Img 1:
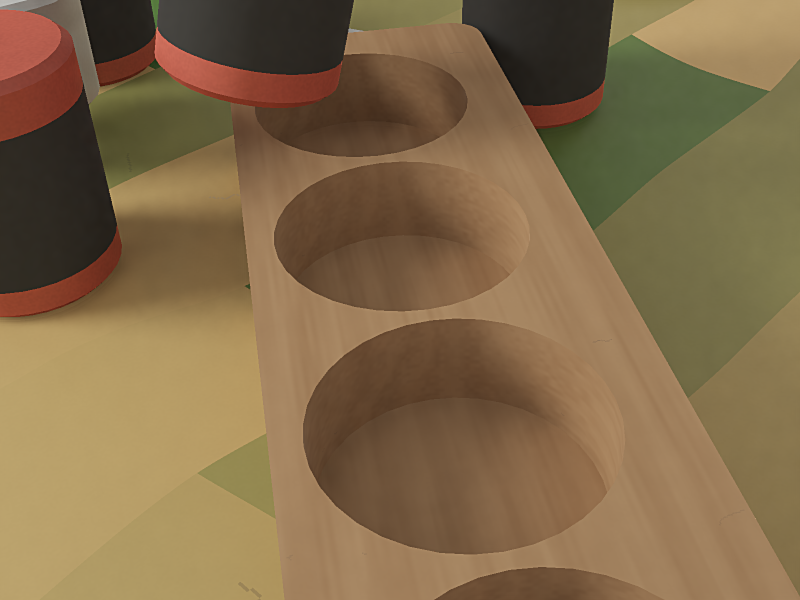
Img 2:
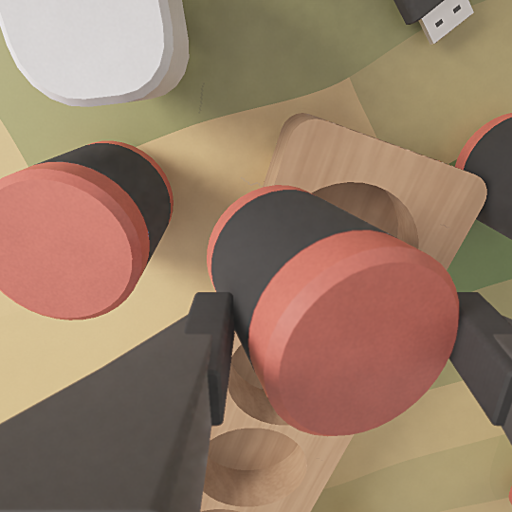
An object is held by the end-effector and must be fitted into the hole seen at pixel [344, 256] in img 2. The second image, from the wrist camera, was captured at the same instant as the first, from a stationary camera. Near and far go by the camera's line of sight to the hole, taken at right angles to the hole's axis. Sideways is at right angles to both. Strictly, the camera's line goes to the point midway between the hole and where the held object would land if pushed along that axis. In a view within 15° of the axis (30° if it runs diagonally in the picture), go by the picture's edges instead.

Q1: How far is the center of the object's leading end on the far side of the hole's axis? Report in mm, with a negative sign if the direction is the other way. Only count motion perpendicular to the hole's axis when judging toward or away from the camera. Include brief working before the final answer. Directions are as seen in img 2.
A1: Img 2: leading end at [272, 251], hole at [344, 256]
Img 1: leading end at [246, 74], hole at [361, 101]
Let g be the gap along the axis, d the offset away from img 2's camera, and s the offset to the right in img 2
s ≈ -20.5 mm
In img 2 it looks -12.2 mm out along the axis: 0.45 g + 0.88 d + 0.15 s = -12.2
In img 1 it looks 7.0 mm out along the axis: 0.88 g - 0.32 d + 0.35 s = 7.0
Solving: g = 10.4 mm, d = -15.7 mm
Answer: -15.7

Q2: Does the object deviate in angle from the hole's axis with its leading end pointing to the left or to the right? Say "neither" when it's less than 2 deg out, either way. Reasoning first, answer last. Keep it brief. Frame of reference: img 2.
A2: Leading end at [272, 251]
50 mm back along its center line: [358, 341]
If it were straight, that would be at [290, 352]
The difference has a component of 66.4 px to the right
At about 5.25 px/mm, that's 66.4 / 5.25 = 12.6 mm
Its tail end leans asin(12.6 / 50) = 15° that way, so its leading end points to the left
Answer: left
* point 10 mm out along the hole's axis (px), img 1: [359, 62]
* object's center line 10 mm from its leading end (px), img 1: [252, 31]
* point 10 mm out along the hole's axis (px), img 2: [352, 269]
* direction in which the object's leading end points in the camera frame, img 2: [-0.32, -0.39, 0.86]
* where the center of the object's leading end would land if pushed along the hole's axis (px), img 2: [270, 239]
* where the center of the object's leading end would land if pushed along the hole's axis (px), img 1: [252, 115]

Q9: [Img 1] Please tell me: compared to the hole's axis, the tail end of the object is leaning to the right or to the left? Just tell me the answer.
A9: right
